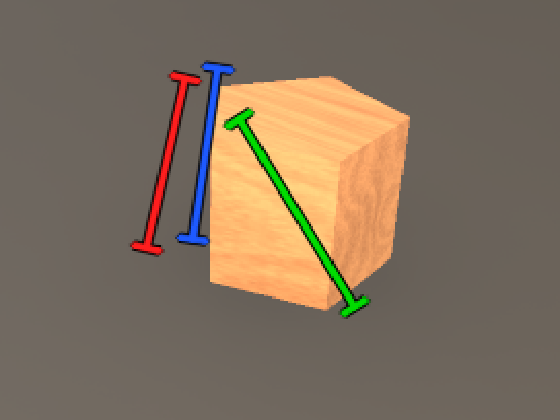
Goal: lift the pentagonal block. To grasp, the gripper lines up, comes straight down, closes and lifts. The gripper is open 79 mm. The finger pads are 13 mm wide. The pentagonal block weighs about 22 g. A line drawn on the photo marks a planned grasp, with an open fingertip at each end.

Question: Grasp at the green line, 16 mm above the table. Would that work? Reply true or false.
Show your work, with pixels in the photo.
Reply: Open fingertips: (239, 119) and (354, 306)
Way in: clear.
The fingers overlap it by 18 mm from their tips.
Width at the pads: 38 mm
Once gripped, the pads press on it head-on.
Weight: about 22 g
Center of mass: (296, 186), 3 mm horizontally from the middle of where it's gripped
The pads can hold that.
Answer: true
